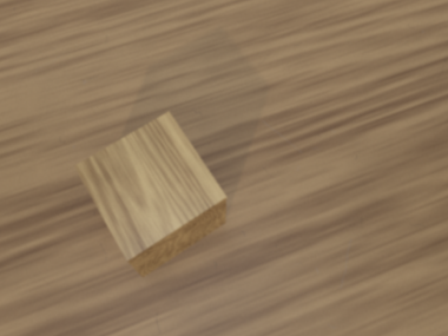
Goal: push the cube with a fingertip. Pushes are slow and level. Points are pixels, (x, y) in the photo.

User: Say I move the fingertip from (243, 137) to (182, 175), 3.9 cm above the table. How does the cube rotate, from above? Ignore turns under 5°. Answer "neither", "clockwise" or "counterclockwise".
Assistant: neither
